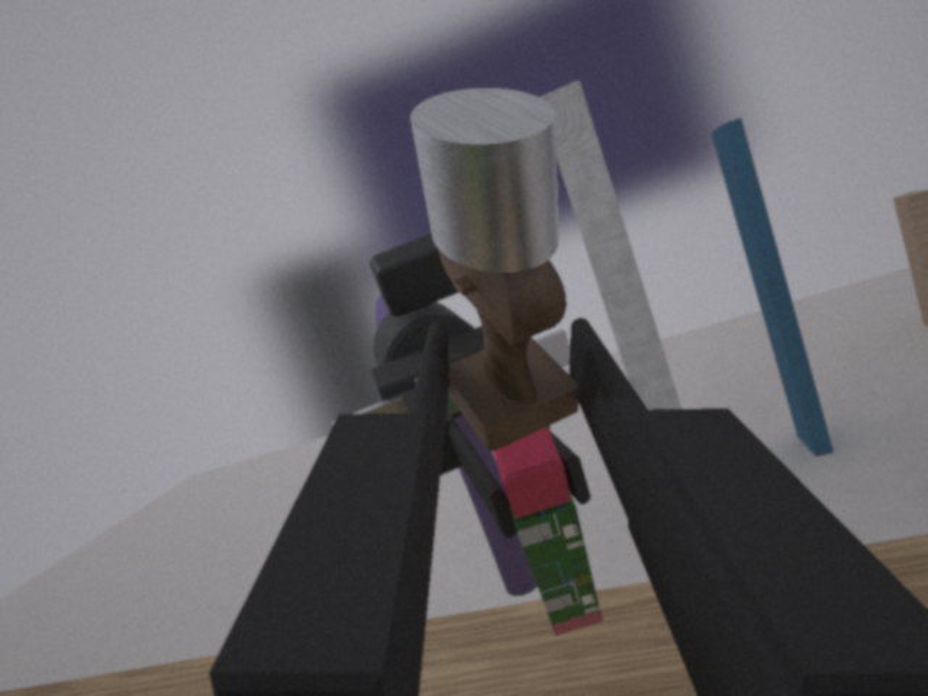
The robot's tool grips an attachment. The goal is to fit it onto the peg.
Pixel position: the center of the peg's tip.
x=523, y=448
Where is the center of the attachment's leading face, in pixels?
x=511, y=400
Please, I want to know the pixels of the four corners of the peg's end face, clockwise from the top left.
x=494, y=438, x=539, y=423, x=554, y=459, x=506, y=474
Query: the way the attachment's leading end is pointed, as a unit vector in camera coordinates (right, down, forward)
[0.14, 0.76, 0.63]
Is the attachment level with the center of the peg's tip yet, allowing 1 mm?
No
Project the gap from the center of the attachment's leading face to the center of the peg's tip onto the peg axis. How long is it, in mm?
28.7 mm
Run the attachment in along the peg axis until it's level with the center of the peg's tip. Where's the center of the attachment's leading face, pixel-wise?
x=529, y=461
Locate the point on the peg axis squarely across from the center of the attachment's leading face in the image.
x=505, y=387
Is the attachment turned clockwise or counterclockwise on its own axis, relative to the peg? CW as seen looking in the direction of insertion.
Counterclockwise
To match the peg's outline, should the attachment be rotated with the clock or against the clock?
with
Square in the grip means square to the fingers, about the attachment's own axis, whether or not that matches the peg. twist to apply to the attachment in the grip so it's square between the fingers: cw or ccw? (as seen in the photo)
cw
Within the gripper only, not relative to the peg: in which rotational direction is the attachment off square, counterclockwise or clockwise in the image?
Counterclockwise
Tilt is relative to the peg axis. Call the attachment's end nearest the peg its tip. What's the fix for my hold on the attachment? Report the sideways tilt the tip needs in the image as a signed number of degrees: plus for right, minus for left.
7°
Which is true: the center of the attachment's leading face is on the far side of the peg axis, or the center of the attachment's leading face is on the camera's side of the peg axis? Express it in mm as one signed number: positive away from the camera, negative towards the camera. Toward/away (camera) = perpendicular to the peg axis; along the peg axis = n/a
-5.8
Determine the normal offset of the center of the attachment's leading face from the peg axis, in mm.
5.8 mm
